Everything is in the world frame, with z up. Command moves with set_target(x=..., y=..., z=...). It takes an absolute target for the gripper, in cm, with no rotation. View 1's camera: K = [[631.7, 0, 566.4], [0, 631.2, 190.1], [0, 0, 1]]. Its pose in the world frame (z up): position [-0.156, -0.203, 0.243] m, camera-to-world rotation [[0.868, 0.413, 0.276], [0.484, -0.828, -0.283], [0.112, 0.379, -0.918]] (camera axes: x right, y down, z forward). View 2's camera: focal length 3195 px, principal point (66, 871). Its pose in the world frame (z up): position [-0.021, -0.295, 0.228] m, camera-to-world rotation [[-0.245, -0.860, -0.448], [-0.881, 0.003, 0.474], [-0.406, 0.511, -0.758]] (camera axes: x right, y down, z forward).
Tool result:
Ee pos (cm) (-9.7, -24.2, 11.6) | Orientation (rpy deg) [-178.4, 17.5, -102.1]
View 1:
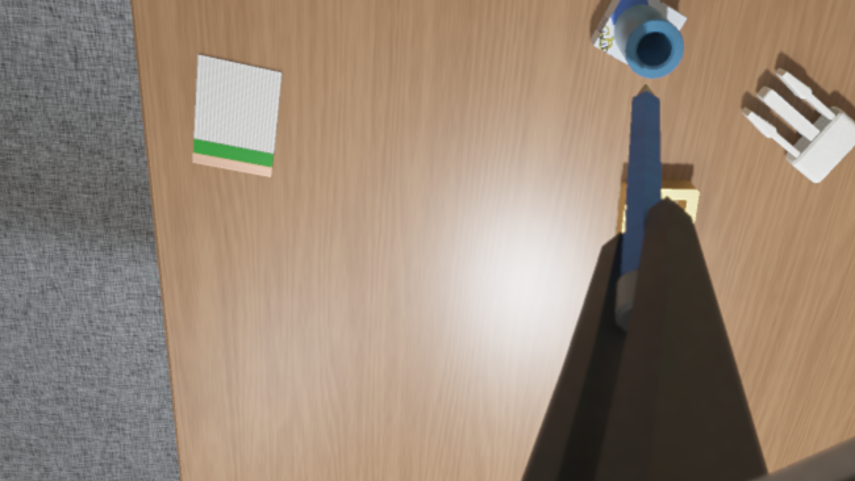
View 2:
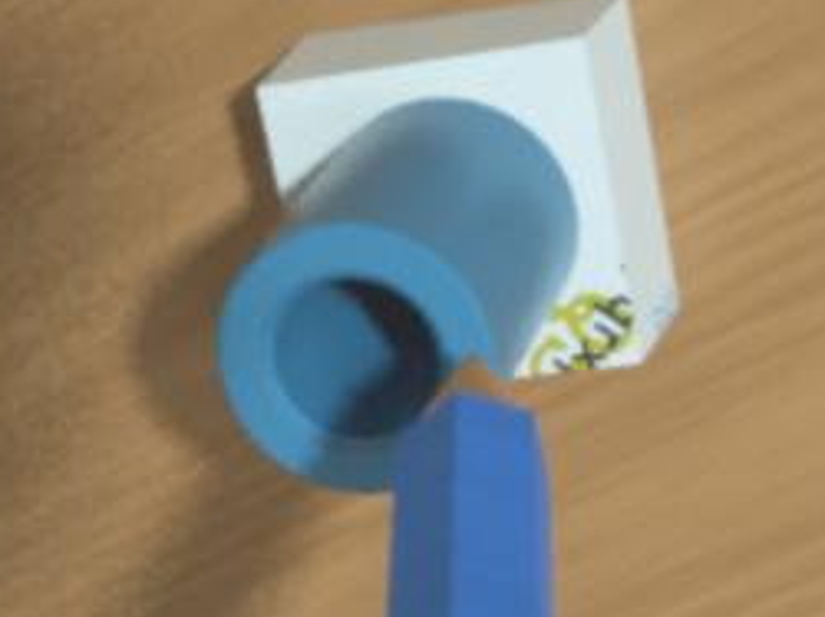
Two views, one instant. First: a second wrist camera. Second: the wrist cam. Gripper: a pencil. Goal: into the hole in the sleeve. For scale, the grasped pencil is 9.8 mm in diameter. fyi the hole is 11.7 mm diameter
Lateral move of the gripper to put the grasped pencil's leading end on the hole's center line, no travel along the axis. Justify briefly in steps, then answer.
Now at (-9.7, -24.2, 11.6)
Move by (-0.2, 1.0, 0.1)
x: -9.7 - 0.2 = -9.9
y: -24.2 + 1.0 = -23.2
z: 11.6 + 0.1 = 11.7
Answer: set_target(x=-9.9, y=-23.2, z=11.7)
